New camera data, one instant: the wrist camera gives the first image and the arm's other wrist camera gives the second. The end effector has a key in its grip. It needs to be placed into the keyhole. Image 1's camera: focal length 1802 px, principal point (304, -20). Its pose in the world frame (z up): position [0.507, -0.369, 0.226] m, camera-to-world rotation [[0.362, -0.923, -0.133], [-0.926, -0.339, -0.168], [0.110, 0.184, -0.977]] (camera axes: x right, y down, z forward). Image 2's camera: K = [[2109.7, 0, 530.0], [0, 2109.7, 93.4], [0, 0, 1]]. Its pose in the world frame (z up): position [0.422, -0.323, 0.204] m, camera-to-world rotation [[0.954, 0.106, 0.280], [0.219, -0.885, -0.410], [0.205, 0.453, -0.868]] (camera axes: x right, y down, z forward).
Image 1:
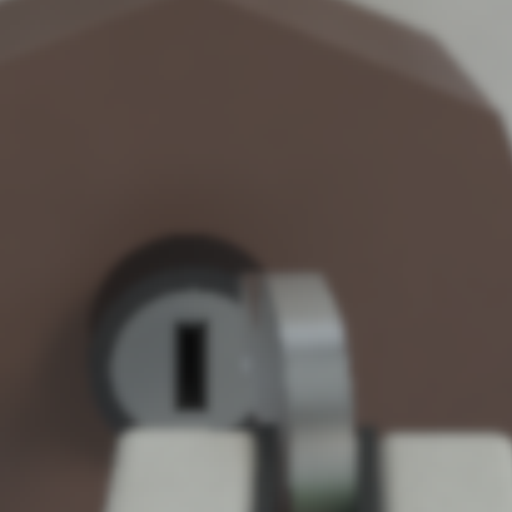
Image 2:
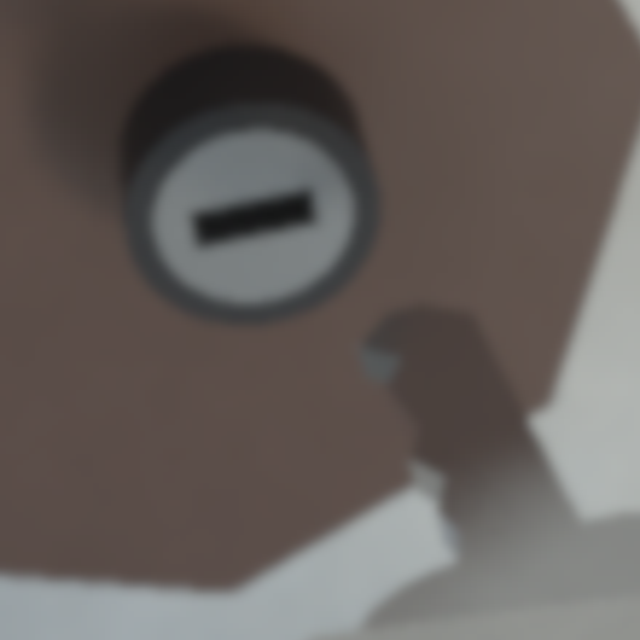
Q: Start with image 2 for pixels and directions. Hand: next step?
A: Tilt the key's tail end 5° left, pivoting on its tip. Shift the key 9.0 mm left and 5.2 mm toward the camera. Then push it straight in.
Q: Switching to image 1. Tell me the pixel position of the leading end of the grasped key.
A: (255, 313)
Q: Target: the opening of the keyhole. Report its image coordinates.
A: (191, 366)
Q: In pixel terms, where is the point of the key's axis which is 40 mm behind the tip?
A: (301, 484)
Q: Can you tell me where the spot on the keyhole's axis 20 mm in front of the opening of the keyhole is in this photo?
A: (203, 462)
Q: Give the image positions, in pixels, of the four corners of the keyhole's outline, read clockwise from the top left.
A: (174, 319), (209, 319), (207, 412), (172, 413)
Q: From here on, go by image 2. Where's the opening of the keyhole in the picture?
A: (254, 218)
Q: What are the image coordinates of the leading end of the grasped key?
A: (407, 323)
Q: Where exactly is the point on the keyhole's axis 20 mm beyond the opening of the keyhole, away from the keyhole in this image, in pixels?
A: (281, 370)
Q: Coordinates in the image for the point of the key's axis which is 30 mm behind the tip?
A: (529, 584)
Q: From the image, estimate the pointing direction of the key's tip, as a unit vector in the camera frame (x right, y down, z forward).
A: [-0.29, -0.42, 0.86]
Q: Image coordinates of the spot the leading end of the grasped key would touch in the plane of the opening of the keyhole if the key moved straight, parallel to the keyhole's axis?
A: (385, 247)
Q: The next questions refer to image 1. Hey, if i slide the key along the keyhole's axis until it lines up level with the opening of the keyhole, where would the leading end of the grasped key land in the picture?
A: (246, 271)
